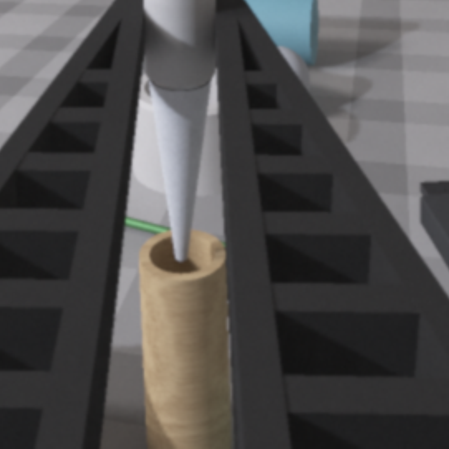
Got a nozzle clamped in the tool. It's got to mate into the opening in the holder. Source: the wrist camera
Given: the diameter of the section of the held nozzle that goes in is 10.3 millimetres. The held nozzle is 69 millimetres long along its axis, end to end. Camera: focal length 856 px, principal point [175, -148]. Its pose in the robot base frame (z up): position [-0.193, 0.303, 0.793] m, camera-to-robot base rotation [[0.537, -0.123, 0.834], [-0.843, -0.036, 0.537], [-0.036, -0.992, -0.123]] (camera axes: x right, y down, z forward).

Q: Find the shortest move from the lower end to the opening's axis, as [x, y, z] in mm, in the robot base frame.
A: [1.2, 0.6, 0.0]

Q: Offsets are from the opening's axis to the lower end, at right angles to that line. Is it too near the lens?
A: Yes

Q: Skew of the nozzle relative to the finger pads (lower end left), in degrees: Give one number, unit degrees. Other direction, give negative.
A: -1

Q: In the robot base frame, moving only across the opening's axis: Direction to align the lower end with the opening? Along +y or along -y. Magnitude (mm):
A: +y, 0.6 mm

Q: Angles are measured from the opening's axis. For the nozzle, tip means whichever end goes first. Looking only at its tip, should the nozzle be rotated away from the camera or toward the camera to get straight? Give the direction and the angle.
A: Toward the camera, 4°

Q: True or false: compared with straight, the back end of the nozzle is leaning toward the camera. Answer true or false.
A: true

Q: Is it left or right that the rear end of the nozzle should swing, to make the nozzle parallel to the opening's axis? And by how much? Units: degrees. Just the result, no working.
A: Left, 1°

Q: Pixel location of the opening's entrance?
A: [182, 253]

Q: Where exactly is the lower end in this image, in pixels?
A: [181, 256]

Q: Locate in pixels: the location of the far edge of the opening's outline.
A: [181, 234]

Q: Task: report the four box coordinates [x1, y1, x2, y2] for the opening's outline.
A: [149, 234, 215, 273]

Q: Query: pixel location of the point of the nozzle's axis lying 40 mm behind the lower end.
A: [180, 34]

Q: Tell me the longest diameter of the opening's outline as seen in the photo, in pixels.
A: 66 px

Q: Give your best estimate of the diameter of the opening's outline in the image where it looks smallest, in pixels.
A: 39 px

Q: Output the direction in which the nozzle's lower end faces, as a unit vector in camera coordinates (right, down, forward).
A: [0.01, 0.98, 0.19]

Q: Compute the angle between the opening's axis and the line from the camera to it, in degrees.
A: 58°

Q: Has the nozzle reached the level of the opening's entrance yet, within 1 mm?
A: Yes

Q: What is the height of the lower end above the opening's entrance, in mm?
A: 0.2 mm

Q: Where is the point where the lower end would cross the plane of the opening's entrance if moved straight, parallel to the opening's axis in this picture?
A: [181, 258]

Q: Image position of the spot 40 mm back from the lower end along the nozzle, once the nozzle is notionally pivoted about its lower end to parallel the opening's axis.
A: [173, 28]
